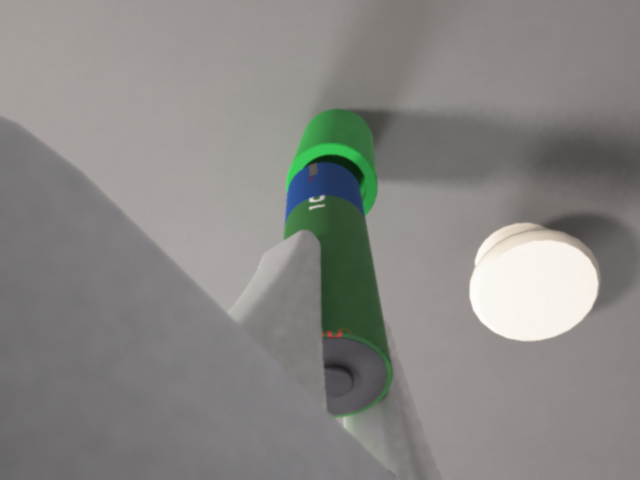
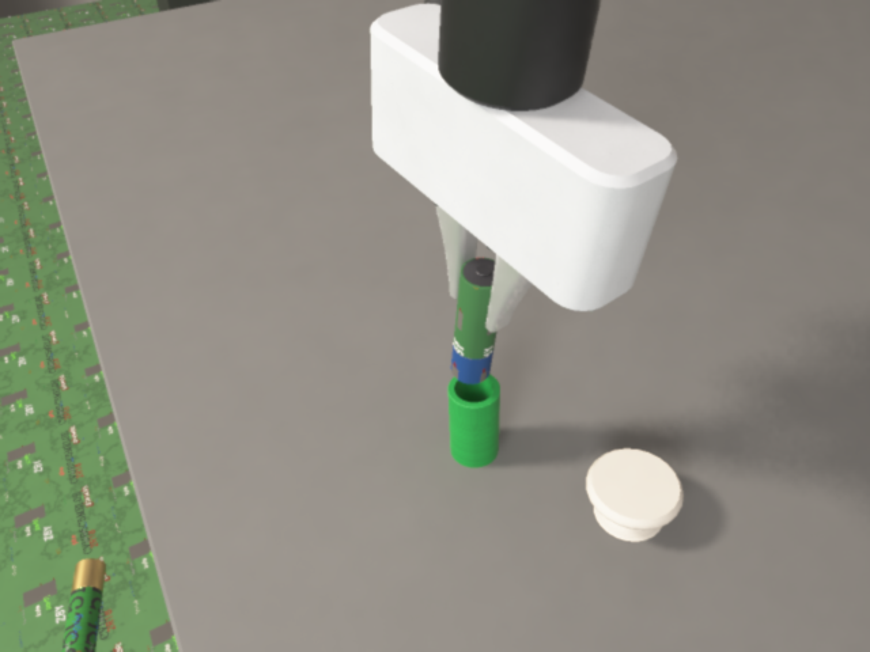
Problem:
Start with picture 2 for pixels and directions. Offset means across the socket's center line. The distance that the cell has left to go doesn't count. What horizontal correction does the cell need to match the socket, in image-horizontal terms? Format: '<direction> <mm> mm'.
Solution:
right 1.8 mm
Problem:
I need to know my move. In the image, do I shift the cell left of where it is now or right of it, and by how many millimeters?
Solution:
Right of it, 1.8 mm
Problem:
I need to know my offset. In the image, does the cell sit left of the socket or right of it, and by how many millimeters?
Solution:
Left of it, 1.8 mm
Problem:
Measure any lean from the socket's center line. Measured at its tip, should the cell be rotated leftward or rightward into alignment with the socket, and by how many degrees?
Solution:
Rightward, 5°
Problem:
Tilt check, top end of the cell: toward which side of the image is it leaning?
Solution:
Right
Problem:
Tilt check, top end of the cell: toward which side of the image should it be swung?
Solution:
Left
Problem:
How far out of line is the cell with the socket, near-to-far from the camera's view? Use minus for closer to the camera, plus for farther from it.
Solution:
+1.9 mm
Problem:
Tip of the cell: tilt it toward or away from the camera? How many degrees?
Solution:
Toward, 6°
